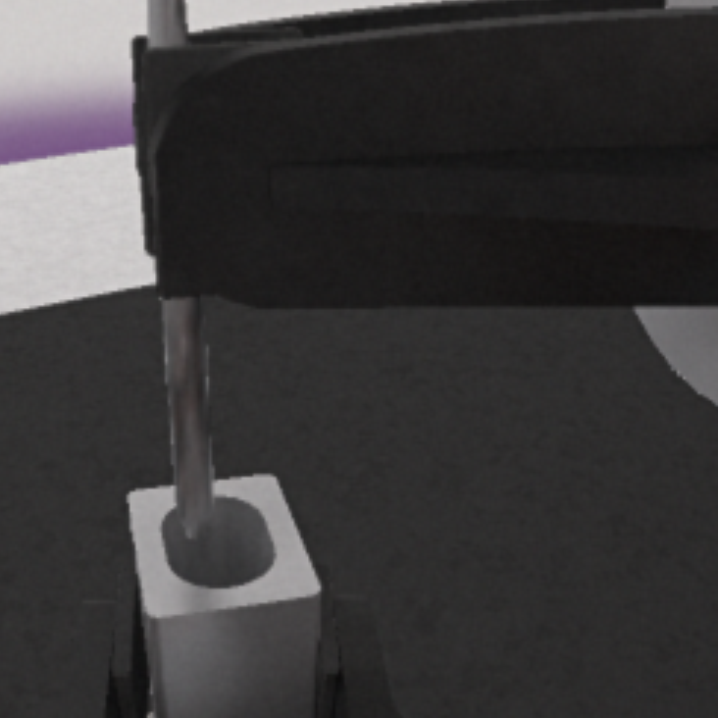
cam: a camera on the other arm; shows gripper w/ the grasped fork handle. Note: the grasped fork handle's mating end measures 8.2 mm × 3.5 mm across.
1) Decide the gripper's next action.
Twist the grasped fork handle 7° counterclockwise, as seen from its rear end. Then slide it straight in.
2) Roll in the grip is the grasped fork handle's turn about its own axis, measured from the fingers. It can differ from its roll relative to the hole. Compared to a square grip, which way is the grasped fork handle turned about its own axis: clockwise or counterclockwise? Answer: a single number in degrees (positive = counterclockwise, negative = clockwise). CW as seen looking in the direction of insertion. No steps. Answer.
-7
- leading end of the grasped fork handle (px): (196, 524)
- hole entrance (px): (217, 539)
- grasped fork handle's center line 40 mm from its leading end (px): (172, 103)
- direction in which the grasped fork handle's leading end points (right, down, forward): [0.04, 0.90, 0.42]
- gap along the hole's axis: 2.3 mm
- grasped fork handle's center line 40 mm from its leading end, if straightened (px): (172, 103)
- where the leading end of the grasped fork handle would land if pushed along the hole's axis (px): (198, 543)
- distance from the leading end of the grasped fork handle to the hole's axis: 2.0 mm
